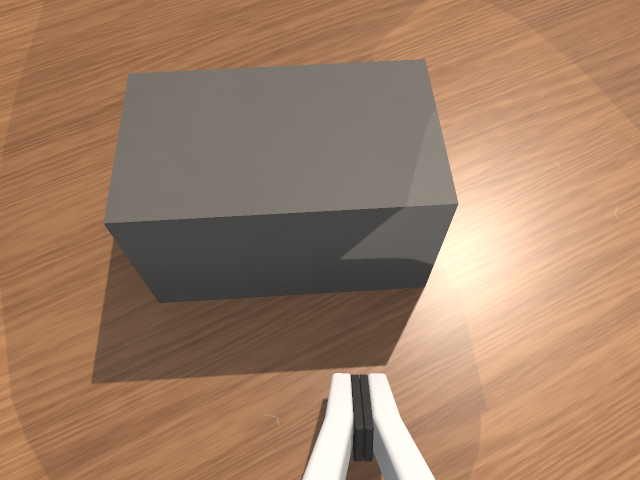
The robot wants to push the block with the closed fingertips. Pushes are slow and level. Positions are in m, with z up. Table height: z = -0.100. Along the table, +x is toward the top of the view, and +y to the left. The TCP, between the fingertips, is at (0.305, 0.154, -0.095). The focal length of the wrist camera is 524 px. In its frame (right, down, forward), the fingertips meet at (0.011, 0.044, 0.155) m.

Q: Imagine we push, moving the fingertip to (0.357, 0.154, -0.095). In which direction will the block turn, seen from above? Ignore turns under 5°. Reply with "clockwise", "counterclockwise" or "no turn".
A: counterclockwise
